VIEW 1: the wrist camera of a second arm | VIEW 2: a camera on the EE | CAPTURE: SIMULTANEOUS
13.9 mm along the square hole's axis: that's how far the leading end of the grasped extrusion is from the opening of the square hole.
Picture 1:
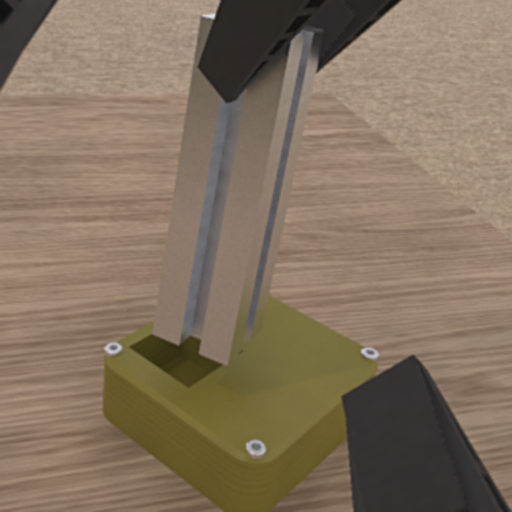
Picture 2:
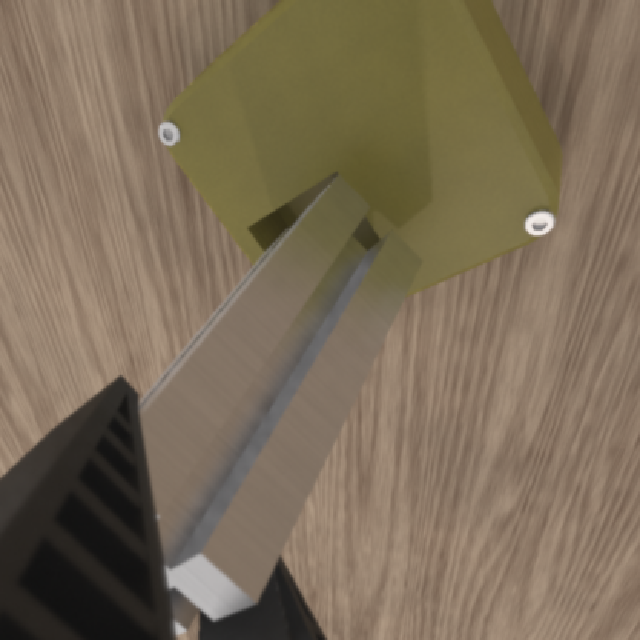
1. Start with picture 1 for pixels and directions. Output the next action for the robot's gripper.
Swing the grasped extrusion's back end 3.8° left and 5.0° to the near side, pivoting on its tip. Twist it 14.3° clockwise, as seen from its back end. Shift the grasped extrusion 7.4 mm left and 6.7 mm to the far side. Then guide it straight in.

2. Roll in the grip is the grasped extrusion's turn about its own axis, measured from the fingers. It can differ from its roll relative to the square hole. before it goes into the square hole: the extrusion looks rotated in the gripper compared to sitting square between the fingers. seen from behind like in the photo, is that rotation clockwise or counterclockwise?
counterclockwise

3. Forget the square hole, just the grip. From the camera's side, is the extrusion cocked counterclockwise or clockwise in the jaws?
counterclockwise

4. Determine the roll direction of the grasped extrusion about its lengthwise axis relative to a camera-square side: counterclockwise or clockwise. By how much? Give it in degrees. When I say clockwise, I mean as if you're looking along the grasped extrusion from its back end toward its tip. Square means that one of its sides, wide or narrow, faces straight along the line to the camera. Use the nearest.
21.4° clockwise

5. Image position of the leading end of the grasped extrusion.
(208, 331)

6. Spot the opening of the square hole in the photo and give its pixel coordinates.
(186, 348)

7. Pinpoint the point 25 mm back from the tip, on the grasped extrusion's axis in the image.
(219, 270)

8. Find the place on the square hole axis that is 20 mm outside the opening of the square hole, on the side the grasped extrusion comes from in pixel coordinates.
(190, 305)

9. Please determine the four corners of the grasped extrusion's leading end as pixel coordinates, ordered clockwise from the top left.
(152, 333), (191, 301), (261, 329), (227, 365)

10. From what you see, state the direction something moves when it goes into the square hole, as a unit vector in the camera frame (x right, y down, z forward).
[-0.09, 0.90, 0.43]

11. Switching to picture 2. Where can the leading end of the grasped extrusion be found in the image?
(339, 257)

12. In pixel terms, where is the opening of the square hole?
(319, 245)

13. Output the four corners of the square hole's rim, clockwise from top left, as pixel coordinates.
(246, 227), (336, 171), (396, 264), (305, 308)

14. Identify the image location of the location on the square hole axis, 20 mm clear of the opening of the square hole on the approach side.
(301, 283)

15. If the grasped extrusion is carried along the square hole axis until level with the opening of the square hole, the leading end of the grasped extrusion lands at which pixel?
(350, 230)

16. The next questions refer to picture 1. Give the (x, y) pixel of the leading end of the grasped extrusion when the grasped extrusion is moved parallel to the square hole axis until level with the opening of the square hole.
(205, 362)
